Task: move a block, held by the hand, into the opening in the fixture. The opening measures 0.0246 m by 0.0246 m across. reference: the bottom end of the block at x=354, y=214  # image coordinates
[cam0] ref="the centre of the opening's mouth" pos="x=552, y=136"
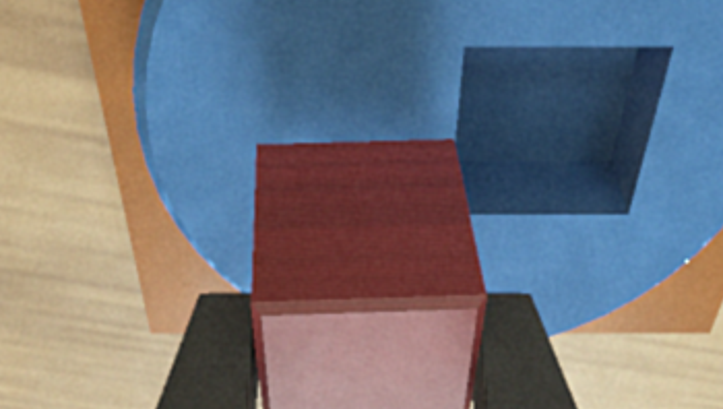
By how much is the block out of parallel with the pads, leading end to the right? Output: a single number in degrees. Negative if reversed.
-3

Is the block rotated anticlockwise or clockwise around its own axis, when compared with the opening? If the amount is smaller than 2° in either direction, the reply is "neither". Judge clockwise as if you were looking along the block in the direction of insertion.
neither

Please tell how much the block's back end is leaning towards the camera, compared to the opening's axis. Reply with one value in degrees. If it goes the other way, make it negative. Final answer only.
-1

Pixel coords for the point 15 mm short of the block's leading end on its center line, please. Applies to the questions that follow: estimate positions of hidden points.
x=361, y=298

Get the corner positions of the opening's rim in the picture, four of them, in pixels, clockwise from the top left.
x=463, y=46, x=674, y=46, x=628, y=214, x=447, y=214

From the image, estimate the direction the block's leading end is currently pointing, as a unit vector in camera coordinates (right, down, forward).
[-0.05, -0.73, 0.68]

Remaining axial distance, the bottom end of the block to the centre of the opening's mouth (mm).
10 mm

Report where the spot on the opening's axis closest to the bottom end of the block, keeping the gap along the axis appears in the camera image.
x=564, y=183

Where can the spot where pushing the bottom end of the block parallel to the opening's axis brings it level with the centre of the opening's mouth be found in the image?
x=354, y=167
